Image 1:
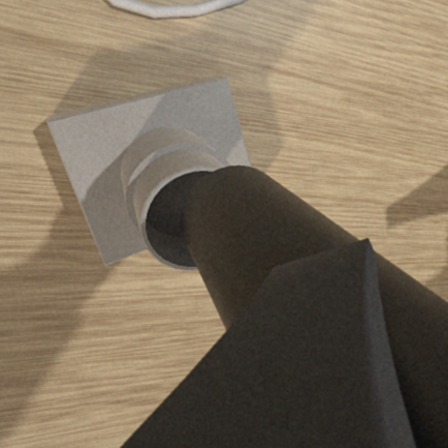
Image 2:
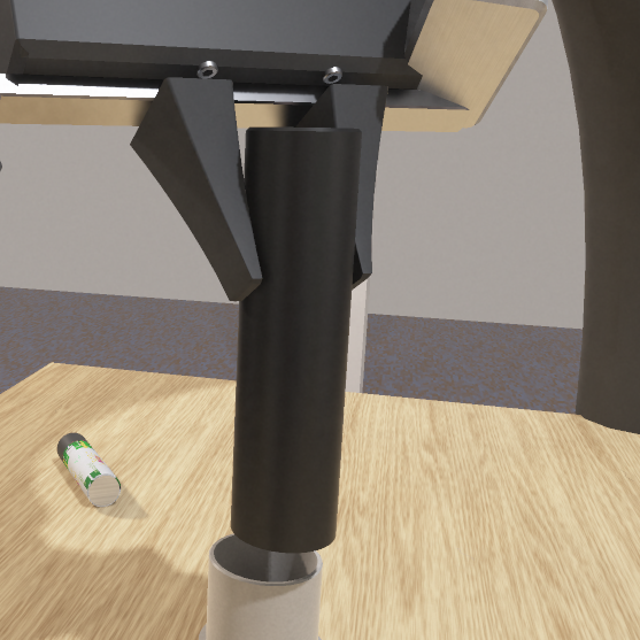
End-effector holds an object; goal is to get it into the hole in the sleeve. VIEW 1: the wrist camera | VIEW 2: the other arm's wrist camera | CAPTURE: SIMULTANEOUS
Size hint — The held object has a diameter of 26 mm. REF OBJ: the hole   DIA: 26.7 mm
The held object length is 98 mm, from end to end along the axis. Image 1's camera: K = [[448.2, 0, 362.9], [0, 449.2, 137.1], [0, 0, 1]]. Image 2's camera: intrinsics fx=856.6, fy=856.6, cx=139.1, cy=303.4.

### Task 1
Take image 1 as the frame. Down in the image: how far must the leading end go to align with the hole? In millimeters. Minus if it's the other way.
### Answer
3.4
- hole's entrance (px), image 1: x=200, y=219
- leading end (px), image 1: x=234, y=215
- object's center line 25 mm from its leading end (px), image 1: x=265, y=251
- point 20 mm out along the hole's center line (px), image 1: x=216, y=246
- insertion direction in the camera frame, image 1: [-0.50, -0.15, 0.85]
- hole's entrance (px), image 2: x=265, y=555
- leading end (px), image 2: x=282, y=528
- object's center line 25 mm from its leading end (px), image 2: x=287, y=432
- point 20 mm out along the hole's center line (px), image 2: x=268, y=483
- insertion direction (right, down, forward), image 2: [-0.02, 0.98, 0.19]
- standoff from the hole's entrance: 11.0 mm
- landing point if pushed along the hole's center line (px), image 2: x=280, y=568
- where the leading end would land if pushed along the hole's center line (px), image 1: x=224, y=203
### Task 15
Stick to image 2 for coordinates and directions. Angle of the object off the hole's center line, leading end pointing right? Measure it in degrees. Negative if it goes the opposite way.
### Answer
0
